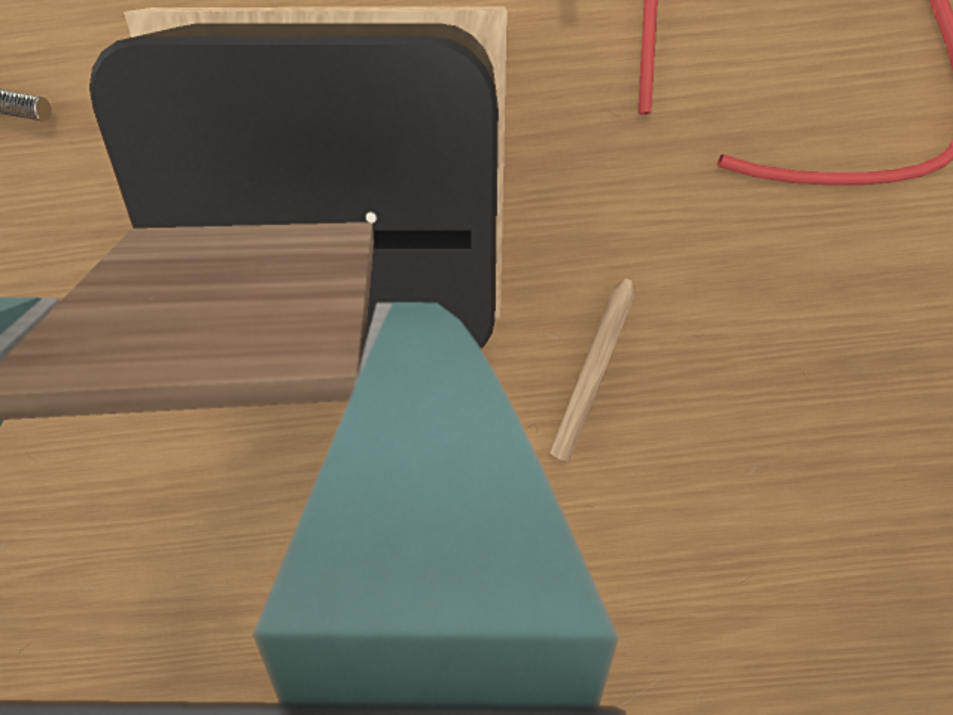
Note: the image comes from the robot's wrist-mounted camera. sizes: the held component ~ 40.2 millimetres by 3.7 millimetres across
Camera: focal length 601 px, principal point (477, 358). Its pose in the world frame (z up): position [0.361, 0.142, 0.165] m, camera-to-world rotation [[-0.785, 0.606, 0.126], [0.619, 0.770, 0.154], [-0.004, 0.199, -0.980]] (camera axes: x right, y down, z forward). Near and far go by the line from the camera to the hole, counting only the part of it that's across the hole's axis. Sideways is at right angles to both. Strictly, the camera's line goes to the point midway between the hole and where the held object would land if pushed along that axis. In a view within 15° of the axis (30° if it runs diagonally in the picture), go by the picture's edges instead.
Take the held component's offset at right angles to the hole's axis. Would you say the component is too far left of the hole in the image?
Yes
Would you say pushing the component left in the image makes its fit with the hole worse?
Yes
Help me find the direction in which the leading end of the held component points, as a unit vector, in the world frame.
[-0.14, -0.37, -0.92]
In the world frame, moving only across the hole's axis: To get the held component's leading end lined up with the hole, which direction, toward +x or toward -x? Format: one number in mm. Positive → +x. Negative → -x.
-8.4
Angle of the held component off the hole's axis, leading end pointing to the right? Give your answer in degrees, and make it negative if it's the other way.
-5.4
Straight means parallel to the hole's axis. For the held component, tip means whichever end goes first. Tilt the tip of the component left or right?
Right
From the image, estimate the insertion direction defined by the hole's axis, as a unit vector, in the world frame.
[-0.23, -0.30, -0.93]
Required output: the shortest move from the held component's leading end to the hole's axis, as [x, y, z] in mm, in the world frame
[-8.4, 16.7, -3.2]
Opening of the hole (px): (373, 239)
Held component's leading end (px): (256, 235)
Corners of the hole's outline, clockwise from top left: (274, 230), (471, 230), (471, 248), (277, 248)
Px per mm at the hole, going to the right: 4.9
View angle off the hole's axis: 24.4 degrees
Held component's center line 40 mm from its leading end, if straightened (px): (152, 363)
